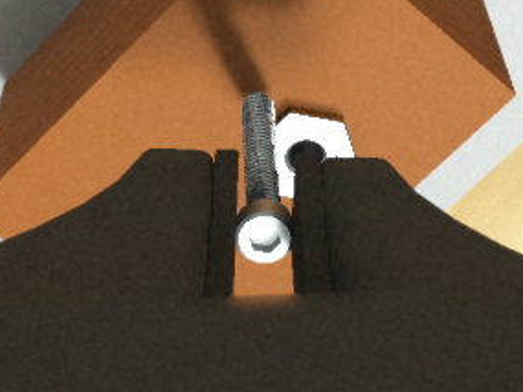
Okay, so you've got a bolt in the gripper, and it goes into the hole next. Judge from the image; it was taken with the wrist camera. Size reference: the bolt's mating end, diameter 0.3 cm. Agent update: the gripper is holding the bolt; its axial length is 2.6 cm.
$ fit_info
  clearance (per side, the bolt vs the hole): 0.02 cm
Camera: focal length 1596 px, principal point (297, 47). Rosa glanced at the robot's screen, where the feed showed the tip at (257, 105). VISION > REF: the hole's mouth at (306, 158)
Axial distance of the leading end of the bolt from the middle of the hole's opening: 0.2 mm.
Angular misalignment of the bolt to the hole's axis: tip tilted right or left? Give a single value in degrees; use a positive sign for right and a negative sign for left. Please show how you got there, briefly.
Tip at (257, 105)
20 mm back along its center line: (263, 205)
If it were straight, that would be at (260, 218)
The difference has a component of 2.9 px right
At about 12.21 px/mm, that's 2.9 / 12.21 = 0.2 mm
Its back end leans asin(0.2 / 20) = 1° that way, so its tip points left
Answer: -1
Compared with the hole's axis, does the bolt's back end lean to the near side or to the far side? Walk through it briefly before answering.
If it were straight, the bolt would be seen about 28° from end-on
It's seen about 24° from end-on
Its back end leans 28 - 24 = 4° to the near side, so its tip points to the far side
Answer: Near side
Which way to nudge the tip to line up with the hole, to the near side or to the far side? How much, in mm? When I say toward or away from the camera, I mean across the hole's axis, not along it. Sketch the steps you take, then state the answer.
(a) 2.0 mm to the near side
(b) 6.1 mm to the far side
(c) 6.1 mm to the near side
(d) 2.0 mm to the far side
Tip at (257, 105), hole at (306, 158)
Gap along the axis ≈ 0.2 mm
Pushed straight in, it lands at (257, 104)
Its miss has a component of 56.9 px to the near side
Scale that way ≈ 9.29 px/mm
Offset = 56.9 / 9.29 = 6.1 mm
Answer: b
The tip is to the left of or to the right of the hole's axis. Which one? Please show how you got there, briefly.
Tip at (257, 105), hole at (306, 158)
Gap along the axis ≈ 0.2 mm
Pushed straight in, it lands at (257, 104)
Its miss has a component of 45.3 px left
Scale that way ≈ 10.6 px/mm
Offset = 45.3 / 10.6 = 4.3 mm
Answer: Left
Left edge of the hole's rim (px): (288, 159)
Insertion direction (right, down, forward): [-0.04, -0.43, 0.90]
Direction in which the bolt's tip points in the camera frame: [-0.04, -0.38, 0.93]
